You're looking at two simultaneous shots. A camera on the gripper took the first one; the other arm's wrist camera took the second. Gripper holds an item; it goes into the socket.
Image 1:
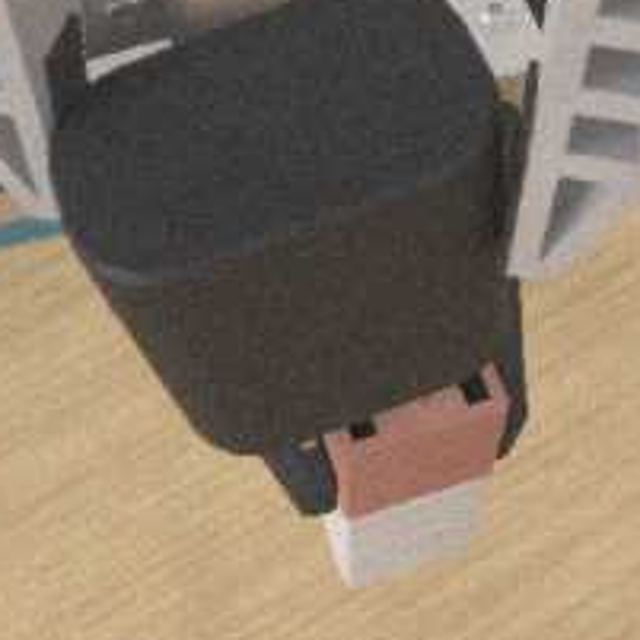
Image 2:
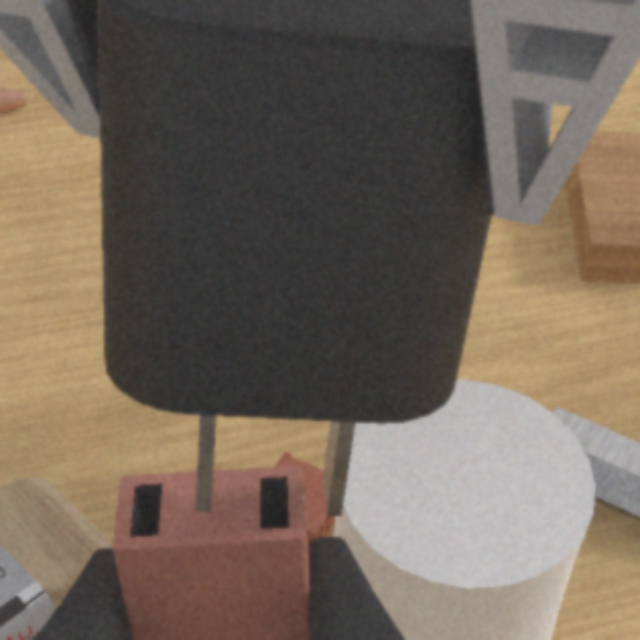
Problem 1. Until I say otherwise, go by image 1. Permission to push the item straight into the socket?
No. Tilt the item's back end 7° to the right and 3° away from the viewer, pivoting on its tip. Move the item 5.4 mm to the right and 2.1 mm away from the viewer. Then push it straight in.

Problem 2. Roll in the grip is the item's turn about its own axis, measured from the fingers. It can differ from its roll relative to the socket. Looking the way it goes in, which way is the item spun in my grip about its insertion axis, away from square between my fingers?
Counterclockwise
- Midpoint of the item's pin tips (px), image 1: (358,400)
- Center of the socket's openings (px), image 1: (410,389)
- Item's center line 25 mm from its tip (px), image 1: (321,287)
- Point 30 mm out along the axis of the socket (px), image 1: (424,230)
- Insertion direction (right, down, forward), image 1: [-0.01, 0.39, 0.92]
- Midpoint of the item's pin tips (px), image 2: (268,495)
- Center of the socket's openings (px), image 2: (210,506)
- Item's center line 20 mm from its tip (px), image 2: (284,329)
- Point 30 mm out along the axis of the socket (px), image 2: (176,245)
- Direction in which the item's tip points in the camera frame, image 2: [-0.13, 0.75, 0.64]
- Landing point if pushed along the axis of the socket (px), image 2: (268,503)
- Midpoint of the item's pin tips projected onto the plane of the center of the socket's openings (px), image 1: (358,405)
